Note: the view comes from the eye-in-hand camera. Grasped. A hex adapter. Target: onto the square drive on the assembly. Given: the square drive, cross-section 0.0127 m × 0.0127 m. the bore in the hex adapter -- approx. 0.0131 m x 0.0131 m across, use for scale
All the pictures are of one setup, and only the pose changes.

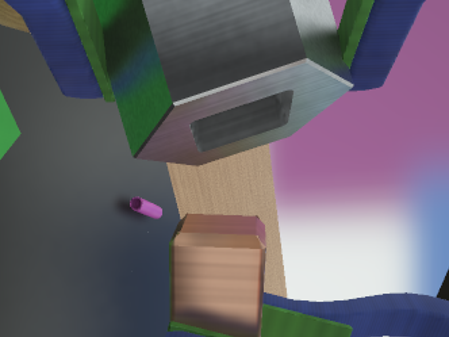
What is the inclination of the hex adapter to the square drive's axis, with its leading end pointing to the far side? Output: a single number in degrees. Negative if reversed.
-25

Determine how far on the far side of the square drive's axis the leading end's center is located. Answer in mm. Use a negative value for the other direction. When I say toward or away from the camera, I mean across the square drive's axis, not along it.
2
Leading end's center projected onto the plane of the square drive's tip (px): (238, 221)

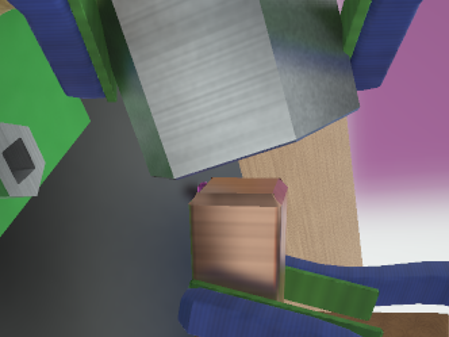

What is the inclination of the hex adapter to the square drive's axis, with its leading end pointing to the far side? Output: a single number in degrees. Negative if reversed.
-3

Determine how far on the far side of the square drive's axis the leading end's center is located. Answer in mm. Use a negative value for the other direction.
-1
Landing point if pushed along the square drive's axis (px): (249, 186)

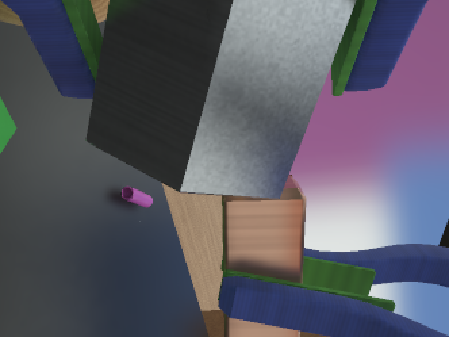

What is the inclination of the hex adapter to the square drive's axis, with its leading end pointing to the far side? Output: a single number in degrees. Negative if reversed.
8

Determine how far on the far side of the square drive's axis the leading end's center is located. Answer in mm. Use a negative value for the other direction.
-9
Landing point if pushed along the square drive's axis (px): (190, 196)
